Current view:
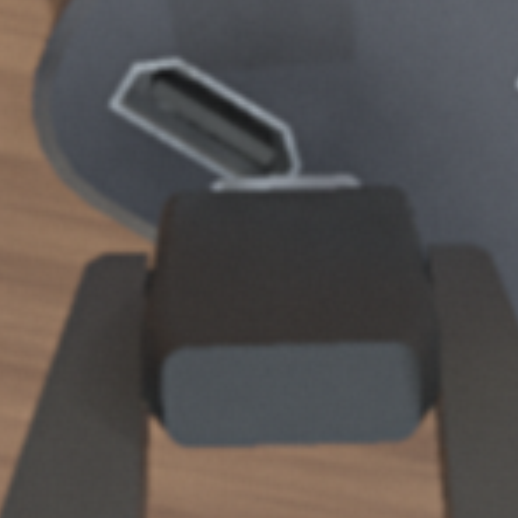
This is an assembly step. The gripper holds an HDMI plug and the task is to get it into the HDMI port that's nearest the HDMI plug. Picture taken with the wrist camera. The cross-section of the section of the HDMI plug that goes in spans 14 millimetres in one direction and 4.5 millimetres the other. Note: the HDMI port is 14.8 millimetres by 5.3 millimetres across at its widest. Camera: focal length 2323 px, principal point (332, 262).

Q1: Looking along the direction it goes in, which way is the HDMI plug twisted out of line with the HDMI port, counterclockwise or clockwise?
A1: It's twisted 34° counterclockwise out of line.

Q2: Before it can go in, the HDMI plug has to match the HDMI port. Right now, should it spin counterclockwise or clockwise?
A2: clockwise

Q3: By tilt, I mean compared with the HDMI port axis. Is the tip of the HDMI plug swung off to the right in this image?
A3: Yes.

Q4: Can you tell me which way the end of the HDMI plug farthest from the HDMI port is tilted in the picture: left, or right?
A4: Left

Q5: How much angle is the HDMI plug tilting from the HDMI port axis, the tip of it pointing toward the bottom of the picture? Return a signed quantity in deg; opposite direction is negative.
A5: -1

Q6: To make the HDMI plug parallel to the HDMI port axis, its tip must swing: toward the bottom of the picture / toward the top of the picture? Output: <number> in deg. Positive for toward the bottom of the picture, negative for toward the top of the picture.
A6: 1

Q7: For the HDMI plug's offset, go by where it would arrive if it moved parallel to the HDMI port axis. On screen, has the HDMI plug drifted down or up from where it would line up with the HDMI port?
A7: Down

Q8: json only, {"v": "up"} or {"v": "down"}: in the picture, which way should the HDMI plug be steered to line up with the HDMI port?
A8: {"v": "up"}
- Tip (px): (286, 204)
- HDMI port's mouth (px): (212, 125)
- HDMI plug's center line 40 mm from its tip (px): (291, 376)
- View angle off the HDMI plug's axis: 15°
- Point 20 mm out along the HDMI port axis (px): (214, 183)
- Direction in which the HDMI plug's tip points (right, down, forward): [-0.03, -0.29, 0.96]

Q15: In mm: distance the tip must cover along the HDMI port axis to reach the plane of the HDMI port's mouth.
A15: Hard to tell when looking along the axis: about 0 to 12 mm. A look from the side would settle it.
